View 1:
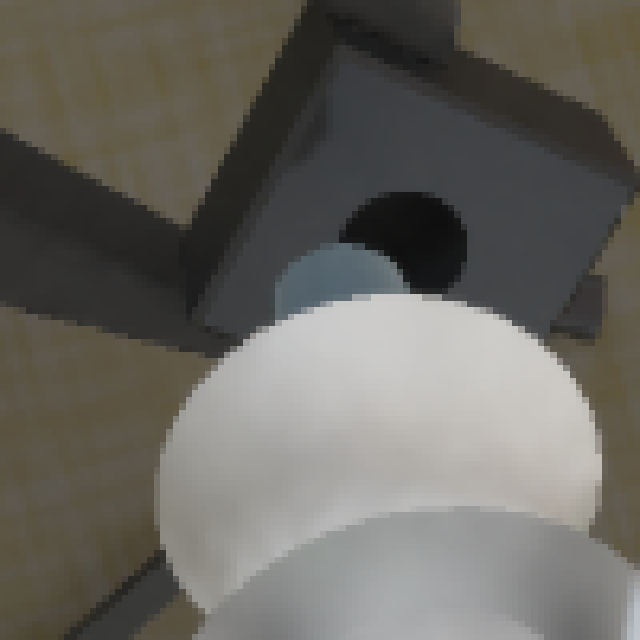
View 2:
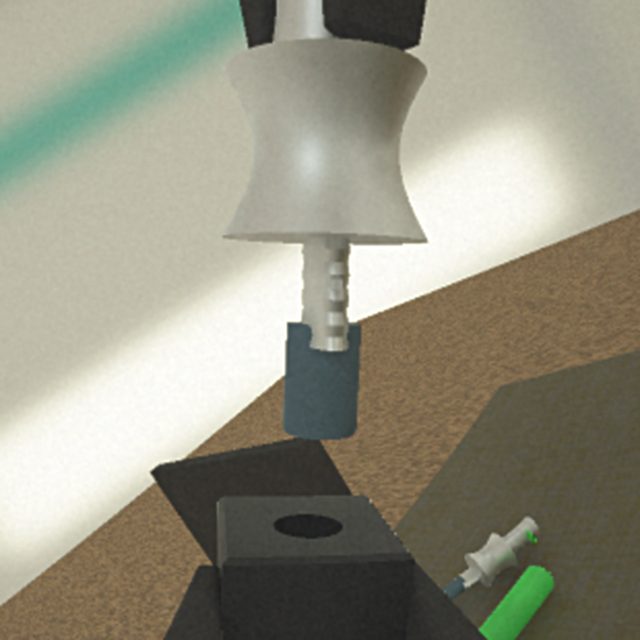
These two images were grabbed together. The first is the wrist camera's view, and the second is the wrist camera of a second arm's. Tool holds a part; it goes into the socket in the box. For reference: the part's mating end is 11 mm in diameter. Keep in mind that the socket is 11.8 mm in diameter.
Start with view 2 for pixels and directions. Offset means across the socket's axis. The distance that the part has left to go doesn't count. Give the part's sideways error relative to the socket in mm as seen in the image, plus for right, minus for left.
+1.1 mm

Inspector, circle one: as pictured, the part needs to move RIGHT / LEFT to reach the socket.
Left

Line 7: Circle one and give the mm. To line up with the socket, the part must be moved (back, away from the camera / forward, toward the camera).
Back, away from the camera, 9.0 mm

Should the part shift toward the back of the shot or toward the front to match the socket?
Toward the back

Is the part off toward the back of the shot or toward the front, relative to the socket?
Toward the front
